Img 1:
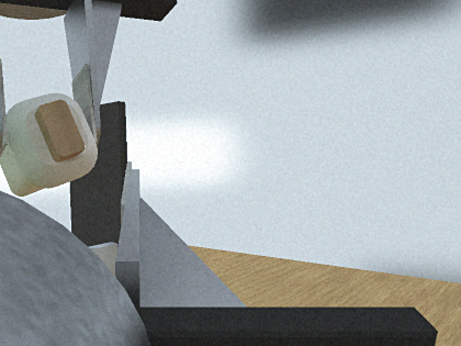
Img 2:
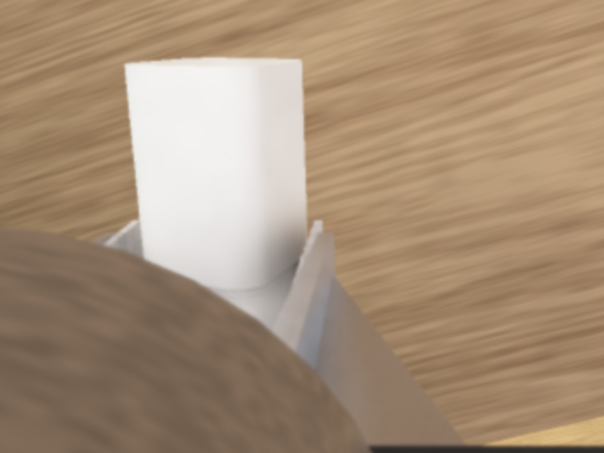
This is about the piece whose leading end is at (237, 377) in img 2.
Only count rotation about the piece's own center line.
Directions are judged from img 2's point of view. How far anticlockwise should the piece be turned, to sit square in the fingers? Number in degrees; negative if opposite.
17
